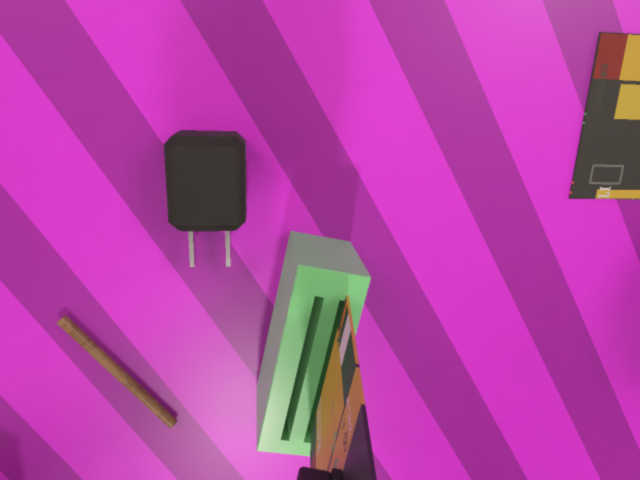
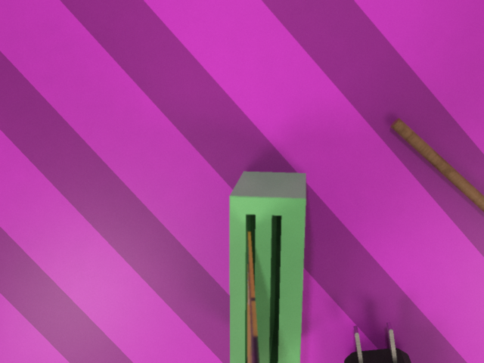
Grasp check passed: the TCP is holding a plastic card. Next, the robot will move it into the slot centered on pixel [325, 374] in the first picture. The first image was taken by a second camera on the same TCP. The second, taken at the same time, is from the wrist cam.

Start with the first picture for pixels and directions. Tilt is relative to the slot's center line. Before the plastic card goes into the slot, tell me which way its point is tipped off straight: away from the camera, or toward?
Away
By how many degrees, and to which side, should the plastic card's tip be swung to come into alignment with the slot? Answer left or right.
6 degrees, left
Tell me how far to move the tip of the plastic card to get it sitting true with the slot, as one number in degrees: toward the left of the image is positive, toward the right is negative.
6°
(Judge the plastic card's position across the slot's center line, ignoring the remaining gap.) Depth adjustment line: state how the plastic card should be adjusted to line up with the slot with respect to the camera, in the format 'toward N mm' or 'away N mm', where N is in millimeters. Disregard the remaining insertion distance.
away 3.5 mm
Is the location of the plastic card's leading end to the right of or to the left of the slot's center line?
right
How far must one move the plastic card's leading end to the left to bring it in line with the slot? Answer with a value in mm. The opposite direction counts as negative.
1.8
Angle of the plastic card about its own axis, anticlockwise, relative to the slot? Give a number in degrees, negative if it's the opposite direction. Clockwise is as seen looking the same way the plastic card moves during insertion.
0
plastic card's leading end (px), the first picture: [328, 368]
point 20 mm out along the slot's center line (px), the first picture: [333, 410]
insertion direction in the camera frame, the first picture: [-0.12, -0.30, 0.95]
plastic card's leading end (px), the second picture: [248, 308]
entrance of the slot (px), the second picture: [249, 294]
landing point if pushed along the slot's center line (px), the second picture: [249, 305]
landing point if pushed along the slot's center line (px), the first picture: [328, 365]
